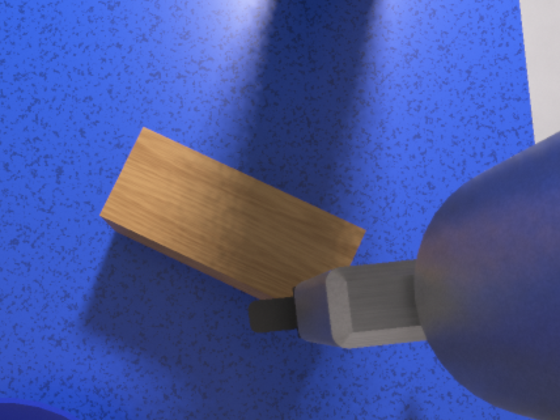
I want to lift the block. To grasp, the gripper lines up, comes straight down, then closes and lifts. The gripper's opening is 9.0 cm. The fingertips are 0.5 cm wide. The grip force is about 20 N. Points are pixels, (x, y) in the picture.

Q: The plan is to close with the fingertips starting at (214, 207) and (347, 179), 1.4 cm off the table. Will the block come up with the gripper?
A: No.
